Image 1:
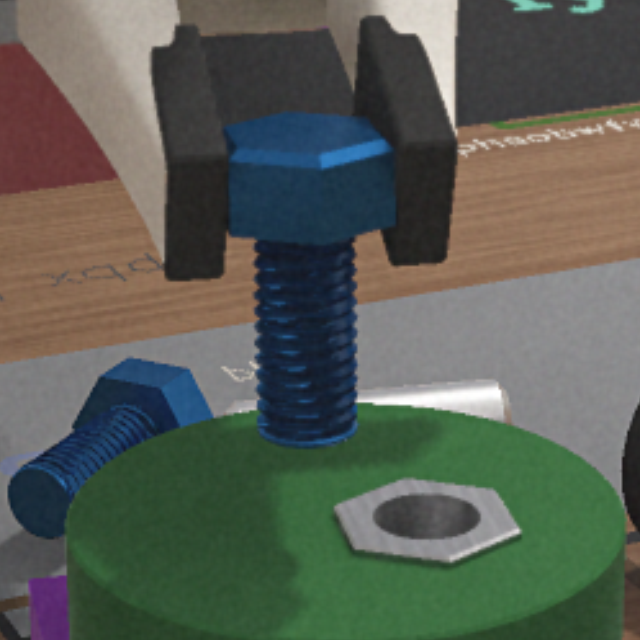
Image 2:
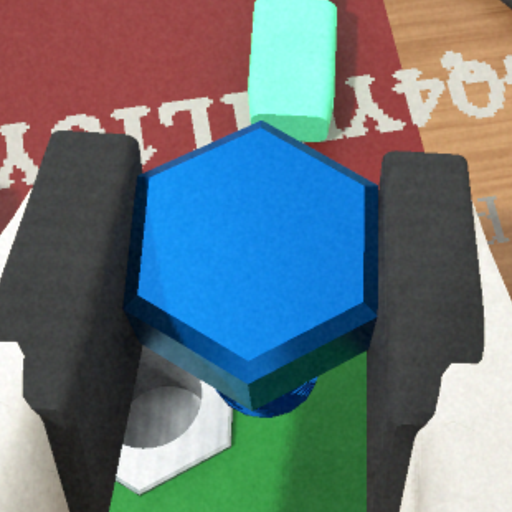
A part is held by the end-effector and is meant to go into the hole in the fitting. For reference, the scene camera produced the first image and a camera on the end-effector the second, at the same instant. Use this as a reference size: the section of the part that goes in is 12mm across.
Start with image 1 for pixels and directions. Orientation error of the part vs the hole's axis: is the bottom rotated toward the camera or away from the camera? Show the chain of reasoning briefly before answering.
If it were straight, the part would be seen about 67° from end-on
It's seen about 69° from end-on
Its back end leans 69 - 67 = 2° away from the camera, so its bottom points toward the camera
Answer: toward
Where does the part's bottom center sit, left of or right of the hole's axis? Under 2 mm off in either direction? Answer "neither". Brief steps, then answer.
Bottom at (307, 431), hole at (426, 516)
Gap along the axis ≈ 12.3 mm
Pushed straight in, it lands at (308, 528)
Its miss has a component of 118.2 px left
Scale that way ≈ 8.48 px/mm
Offset = 118.2 / 8.48 = 13.9 mm
Answer: left
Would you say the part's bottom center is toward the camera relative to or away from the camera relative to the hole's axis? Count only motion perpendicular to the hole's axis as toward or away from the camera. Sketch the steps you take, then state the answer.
Image 1: bottom at (307, 431), hole at (426, 516)
Image 2: bottom at (265, 366), hole at (148, 395)
Let g be the gap along the axis, d the offset away from image 1's camera, and s the offset to the right in image 1
s ≈ -13.9 mm
In image 1 it looks 9.7 mm out along the axis: 0.91 g + 0.43 d + 0.01 s = 9.7
In image 2 it looks -2.9 mm out along the axis: 0.3 g - 0.71 d + 0.64 s = -2.9
Solving: g = 12.3 mm, d = -3.2 mm
Answer: toward
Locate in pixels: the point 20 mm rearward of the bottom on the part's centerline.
(305, 266)
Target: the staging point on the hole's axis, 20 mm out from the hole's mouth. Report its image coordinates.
(427, 359)
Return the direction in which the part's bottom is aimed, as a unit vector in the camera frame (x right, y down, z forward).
[0.00, 0.95, 0.30]
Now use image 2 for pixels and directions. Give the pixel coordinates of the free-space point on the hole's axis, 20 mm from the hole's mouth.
(121, 341)
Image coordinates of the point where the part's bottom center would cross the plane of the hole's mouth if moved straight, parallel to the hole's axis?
(268, 397)
